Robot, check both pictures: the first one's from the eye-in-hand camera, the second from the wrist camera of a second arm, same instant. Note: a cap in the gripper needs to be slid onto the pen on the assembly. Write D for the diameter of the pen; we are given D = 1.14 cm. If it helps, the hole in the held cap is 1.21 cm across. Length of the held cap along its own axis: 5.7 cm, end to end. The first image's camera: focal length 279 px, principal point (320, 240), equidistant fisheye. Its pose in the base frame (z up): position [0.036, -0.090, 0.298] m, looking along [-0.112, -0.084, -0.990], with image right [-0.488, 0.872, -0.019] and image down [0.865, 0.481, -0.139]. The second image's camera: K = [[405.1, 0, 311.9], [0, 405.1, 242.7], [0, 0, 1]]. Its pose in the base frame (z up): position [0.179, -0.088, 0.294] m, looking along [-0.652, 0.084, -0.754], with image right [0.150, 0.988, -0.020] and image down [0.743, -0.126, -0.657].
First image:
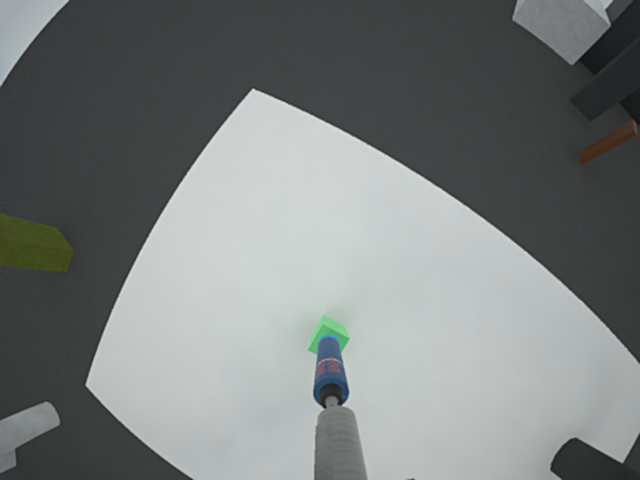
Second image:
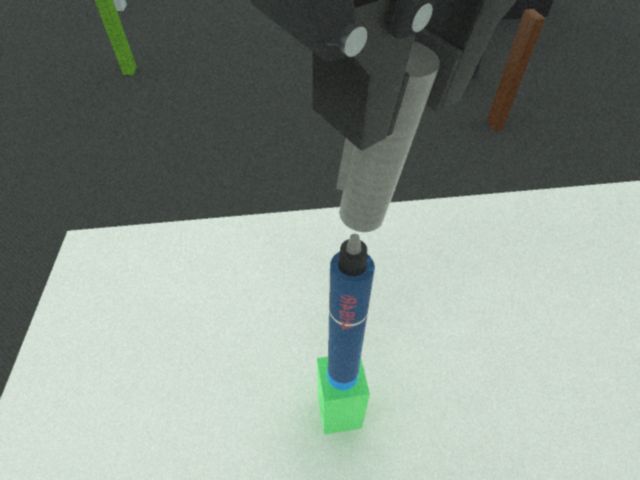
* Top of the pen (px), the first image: (331, 407)
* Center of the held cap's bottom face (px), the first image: (336, 420)
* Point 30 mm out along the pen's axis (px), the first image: (333, 445)
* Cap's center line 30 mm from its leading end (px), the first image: (341, 474)
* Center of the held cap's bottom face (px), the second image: (361, 214)
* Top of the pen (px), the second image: (354, 236)
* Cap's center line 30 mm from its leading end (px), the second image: (380, 147)
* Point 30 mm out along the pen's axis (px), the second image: (360, 171)
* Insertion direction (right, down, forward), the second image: [0.02, 0.66, 0.75]
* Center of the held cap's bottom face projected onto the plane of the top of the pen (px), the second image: (359, 235)
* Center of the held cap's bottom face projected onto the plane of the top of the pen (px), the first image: (335, 408)
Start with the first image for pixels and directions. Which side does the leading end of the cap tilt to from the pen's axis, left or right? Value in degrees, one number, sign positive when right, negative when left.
0
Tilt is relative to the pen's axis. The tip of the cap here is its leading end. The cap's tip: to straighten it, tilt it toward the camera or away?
Away, by 8°.
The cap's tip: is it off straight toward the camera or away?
Toward, by 8°.
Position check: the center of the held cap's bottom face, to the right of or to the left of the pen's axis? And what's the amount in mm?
Right, 1.6 mm
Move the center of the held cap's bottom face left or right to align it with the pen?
Left
